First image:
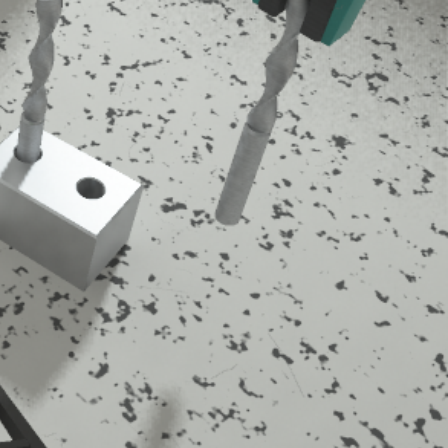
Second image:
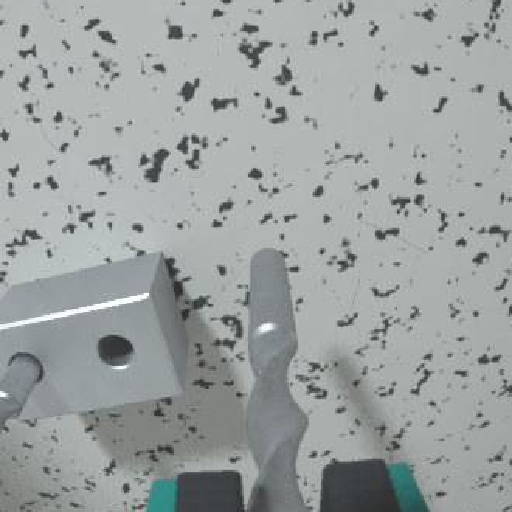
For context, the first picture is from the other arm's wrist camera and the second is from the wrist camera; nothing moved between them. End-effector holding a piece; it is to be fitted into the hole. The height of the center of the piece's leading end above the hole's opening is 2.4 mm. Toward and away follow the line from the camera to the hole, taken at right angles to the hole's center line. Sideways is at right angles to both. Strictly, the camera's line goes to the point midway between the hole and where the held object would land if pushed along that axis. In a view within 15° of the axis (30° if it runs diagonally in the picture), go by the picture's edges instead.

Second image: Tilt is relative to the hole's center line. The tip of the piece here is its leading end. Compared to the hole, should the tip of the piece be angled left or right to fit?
Left.
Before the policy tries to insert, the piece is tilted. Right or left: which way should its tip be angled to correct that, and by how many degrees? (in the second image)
Left, 3 degrees
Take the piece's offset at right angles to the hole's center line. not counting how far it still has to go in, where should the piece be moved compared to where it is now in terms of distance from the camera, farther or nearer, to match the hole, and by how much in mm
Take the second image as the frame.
farther, 30.1 mm
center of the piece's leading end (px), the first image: (226, 218)
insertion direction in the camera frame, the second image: [-0.04, -0.34, 0.94]
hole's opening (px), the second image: (115, 352)
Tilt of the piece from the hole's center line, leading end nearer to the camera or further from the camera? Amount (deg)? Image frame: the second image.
1 degree further
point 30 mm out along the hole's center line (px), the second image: (91, 426)
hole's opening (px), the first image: (90, 188)
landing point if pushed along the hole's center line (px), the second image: (267, 260)
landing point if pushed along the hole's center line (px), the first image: (224, 223)
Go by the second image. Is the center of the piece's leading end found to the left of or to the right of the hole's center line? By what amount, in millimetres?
33.3 mm right
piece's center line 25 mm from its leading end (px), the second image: (270, 309)
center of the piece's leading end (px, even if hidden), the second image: (268, 263)
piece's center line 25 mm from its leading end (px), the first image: (246, 162)
